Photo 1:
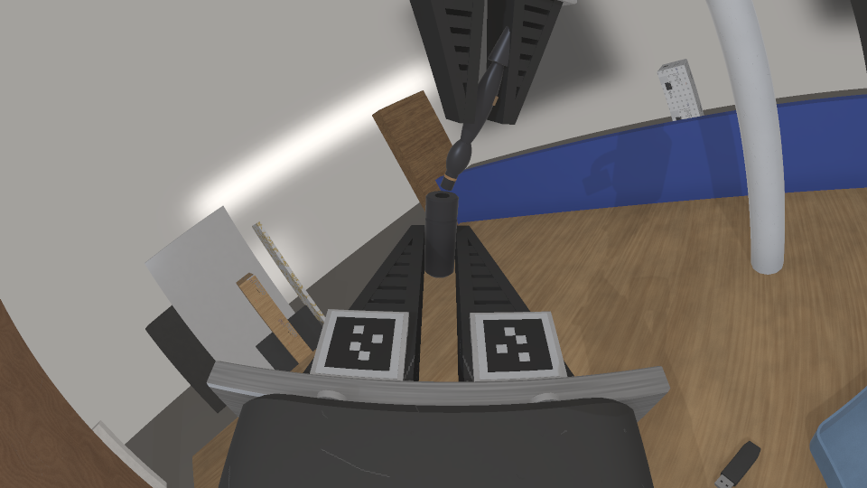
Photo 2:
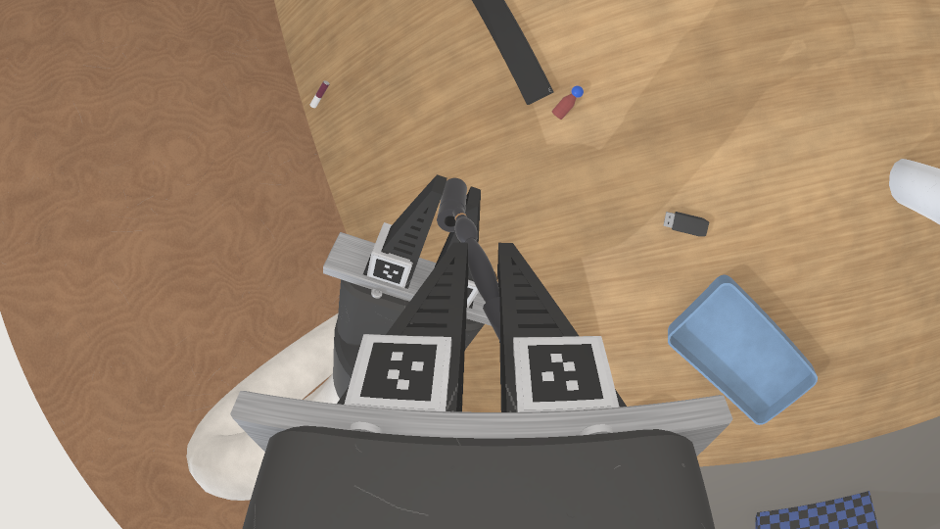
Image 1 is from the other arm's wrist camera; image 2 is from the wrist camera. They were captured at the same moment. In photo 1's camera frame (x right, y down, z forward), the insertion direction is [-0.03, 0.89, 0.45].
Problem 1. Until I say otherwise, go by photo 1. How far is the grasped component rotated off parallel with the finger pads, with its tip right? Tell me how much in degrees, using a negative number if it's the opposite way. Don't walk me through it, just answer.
-17

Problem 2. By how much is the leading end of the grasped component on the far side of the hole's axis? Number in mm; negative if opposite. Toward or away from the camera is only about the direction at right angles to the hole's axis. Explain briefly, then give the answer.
Photo 1: tip at (446, 187), hole at (442, 195)
Photo 2: tip at (458, 211), hole at (450, 221)
Let g be the gap along the axis, d the offset away from photo 1's camera, and s the offset to the right in photo 1
s ≈ 0.9 mm
In photo 1 it looks 2.2 mm out along the axis: 0.95 g + 0.32 d = 2.2
In photo 2 it looks -3.4 mm out along the axis: 0.53 g - 0.82 d + 0.19 s = -3.4
Solving: g = 0.7 mm, d = 4.8 mm
Answer: 4.8

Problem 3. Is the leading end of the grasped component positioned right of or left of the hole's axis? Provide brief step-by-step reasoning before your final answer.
Tip at (446, 187), hole at (442, 195)
Gap along the axis ≈ 0.7 mm
Pushed straight in, it lands at (445, 190)
Its miss has a component of 3.4 px right
Scale that way ≈ 3.64 px/mm
Offset = 3.4 / 3.64 = 0.9 mm
Answer: Right
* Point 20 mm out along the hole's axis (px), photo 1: (445, 121)
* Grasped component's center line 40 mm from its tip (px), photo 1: (502, 53)
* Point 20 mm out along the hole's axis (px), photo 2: (445, 259)
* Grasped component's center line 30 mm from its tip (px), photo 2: (486, 283)
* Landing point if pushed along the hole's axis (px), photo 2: (458, 210)

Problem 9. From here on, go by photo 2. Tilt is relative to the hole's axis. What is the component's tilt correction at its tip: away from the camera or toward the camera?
The tip needs 7° away from the camera.

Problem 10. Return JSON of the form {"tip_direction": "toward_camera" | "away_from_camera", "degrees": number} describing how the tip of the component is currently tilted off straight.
{"tip_direction": "toward_camera", "degrees": 7}

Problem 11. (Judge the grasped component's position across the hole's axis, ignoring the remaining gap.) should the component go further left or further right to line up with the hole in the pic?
further left

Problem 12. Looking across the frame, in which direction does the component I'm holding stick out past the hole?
To the right.
